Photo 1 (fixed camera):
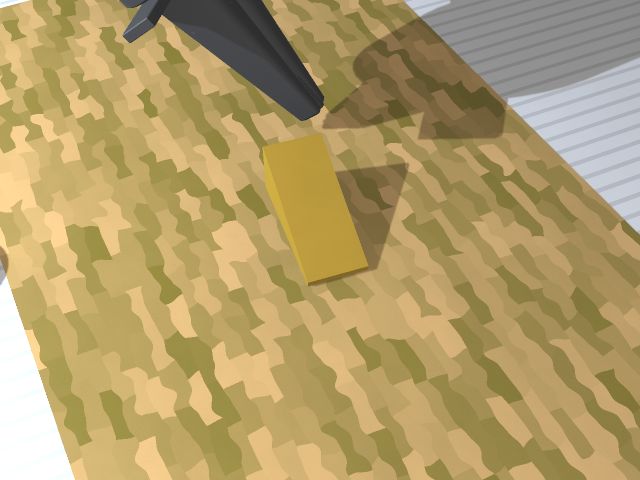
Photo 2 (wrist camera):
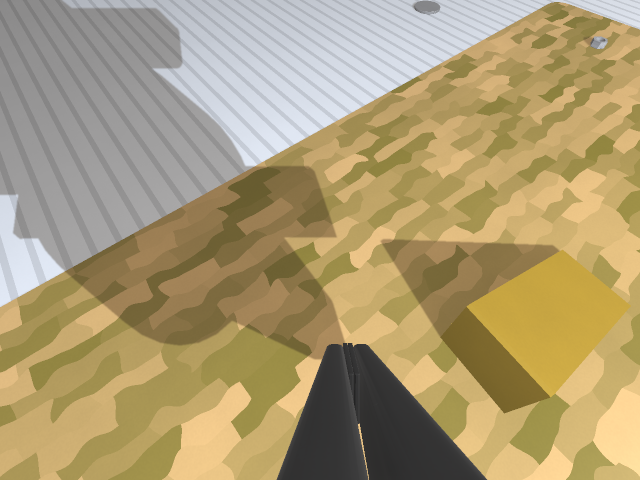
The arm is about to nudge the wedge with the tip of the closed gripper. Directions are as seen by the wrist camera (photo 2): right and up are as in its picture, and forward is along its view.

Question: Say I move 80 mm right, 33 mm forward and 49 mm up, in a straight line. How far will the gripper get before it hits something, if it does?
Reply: About 38 mm
